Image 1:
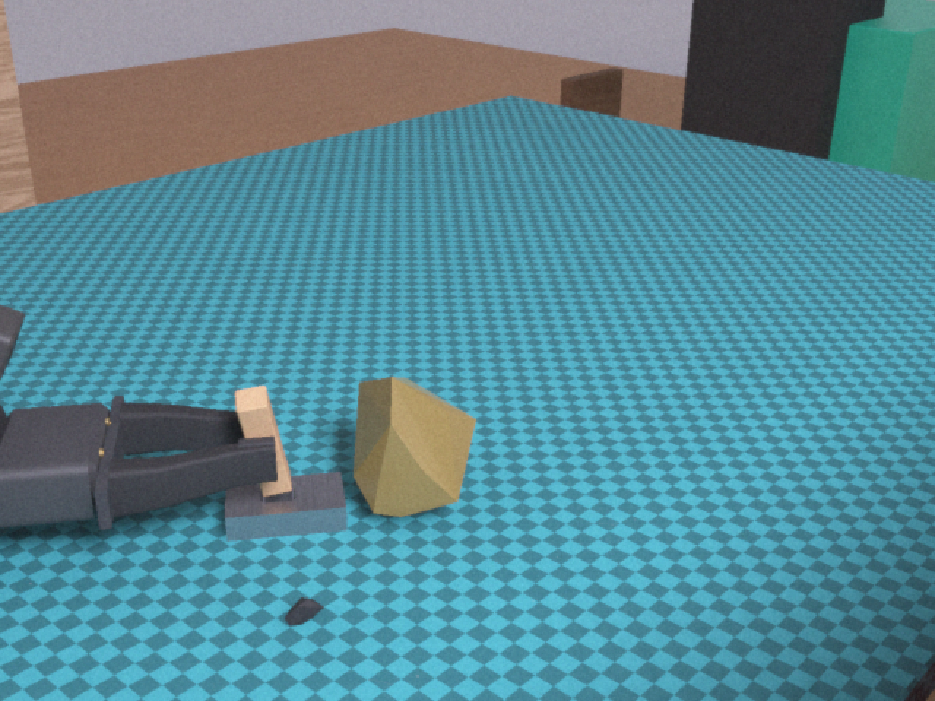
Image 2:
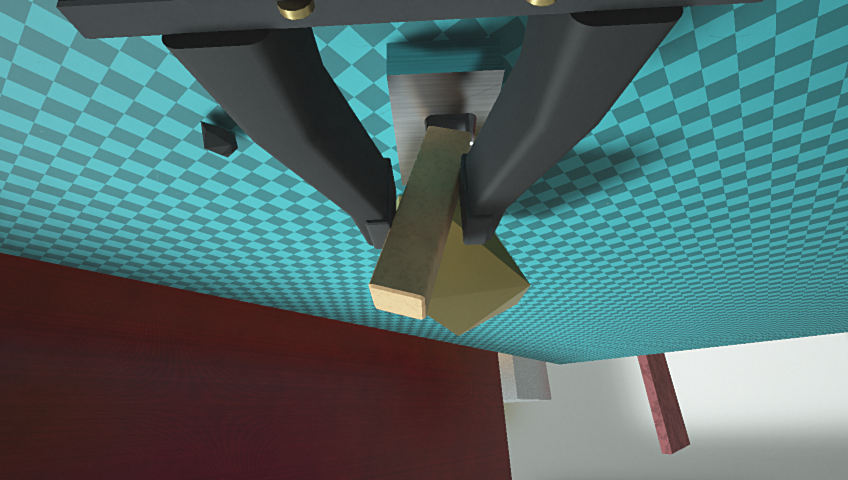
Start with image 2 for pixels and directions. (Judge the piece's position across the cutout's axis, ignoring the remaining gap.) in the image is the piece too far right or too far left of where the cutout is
too far left
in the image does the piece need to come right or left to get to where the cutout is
right
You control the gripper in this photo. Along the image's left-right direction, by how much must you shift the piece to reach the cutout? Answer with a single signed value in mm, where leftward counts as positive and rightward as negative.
-0.7 mm
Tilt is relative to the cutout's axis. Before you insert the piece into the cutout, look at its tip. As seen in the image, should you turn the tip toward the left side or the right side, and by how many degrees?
The left side, 16 degrees
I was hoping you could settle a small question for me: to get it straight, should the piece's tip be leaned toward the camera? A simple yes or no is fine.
Yes
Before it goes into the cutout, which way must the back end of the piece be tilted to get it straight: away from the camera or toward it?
The back end must be tilted 10° away from the camera.
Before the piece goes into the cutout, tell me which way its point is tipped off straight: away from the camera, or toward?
Away
